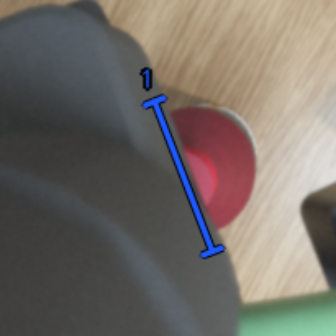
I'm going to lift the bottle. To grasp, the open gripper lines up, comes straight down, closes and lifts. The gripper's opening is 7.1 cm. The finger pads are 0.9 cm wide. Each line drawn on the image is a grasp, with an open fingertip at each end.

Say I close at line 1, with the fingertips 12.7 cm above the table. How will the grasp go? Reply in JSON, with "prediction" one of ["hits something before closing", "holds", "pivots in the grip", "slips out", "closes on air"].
{"prediction": "holds"}
